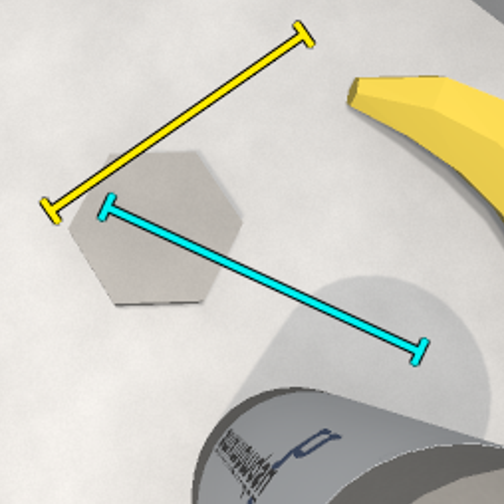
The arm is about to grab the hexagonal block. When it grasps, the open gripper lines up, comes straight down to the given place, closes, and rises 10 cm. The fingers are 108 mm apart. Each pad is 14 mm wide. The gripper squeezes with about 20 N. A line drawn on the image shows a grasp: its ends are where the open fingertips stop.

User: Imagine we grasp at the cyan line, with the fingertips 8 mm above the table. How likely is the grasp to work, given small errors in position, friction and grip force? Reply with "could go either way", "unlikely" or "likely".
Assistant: unlikely
